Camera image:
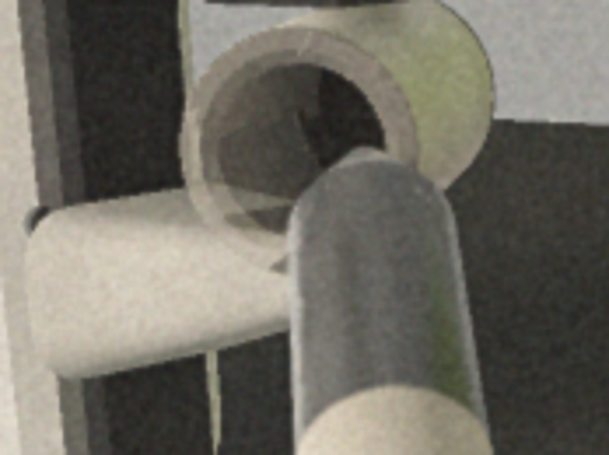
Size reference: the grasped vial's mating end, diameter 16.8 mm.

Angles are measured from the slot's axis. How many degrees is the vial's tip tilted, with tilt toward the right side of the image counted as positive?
-14.0°

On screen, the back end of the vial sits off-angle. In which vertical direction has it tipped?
Down

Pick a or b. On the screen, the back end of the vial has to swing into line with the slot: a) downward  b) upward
b

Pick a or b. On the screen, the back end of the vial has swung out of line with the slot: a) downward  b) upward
a

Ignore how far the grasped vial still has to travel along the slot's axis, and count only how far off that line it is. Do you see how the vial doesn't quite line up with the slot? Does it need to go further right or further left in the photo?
It needs to go further left.

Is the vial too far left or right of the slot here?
right

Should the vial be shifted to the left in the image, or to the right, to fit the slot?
It should be shifted to the left.
